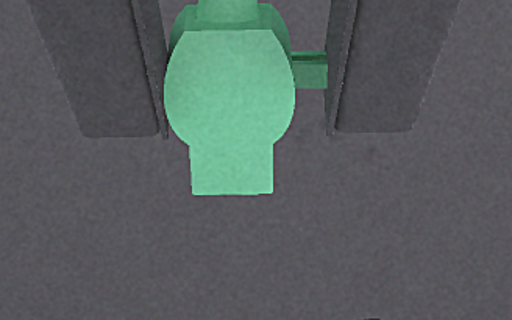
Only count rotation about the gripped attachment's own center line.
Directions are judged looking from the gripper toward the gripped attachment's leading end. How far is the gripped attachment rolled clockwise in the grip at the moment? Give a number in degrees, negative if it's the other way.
0
